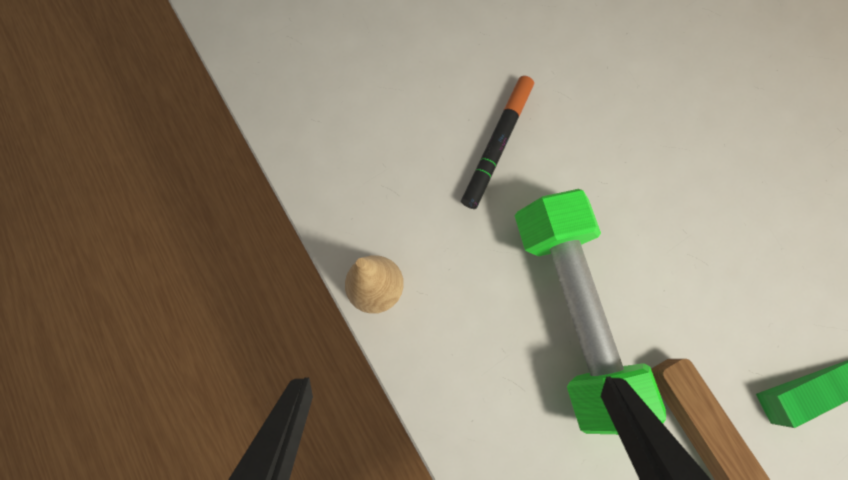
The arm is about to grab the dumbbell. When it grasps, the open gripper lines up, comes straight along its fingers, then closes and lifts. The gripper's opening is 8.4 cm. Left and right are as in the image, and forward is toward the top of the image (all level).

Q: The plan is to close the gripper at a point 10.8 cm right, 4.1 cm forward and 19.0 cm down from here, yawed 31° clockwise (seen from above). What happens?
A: A finger hits the dumbbell on the way in.
